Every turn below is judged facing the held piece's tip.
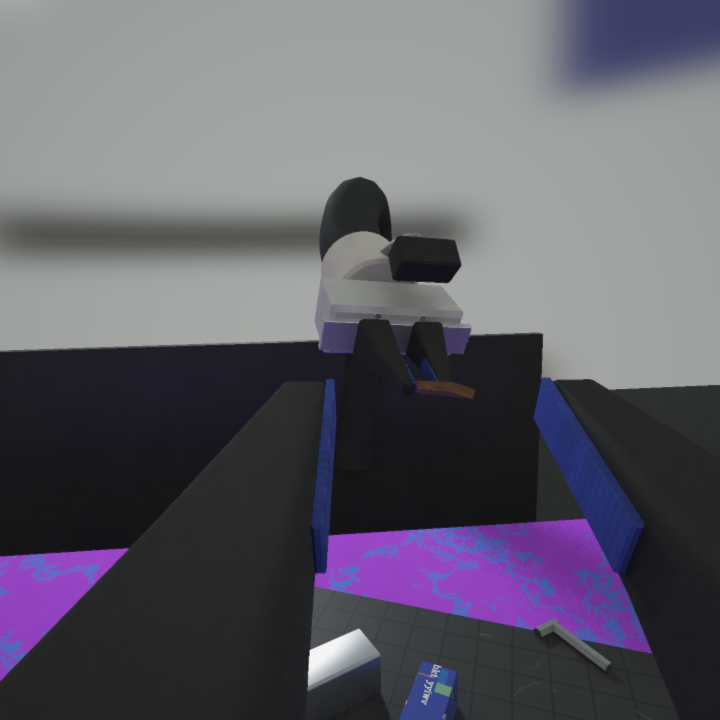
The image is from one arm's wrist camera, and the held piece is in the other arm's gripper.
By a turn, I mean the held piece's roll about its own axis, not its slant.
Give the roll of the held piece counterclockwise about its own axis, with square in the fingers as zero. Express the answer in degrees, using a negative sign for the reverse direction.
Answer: -15
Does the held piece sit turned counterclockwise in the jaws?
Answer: No
